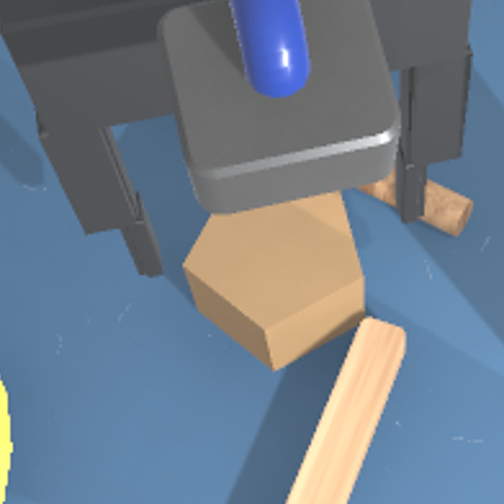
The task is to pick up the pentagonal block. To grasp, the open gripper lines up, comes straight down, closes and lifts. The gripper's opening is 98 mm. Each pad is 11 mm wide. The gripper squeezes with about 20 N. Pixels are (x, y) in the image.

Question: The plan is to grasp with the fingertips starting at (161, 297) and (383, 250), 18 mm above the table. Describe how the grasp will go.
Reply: It's held firmly, and lifts cleanly.
